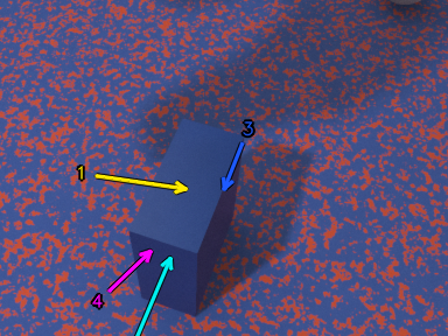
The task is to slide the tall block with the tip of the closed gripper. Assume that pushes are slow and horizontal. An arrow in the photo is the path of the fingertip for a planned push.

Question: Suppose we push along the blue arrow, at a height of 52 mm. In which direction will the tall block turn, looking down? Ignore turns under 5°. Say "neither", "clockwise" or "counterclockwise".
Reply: clockwise
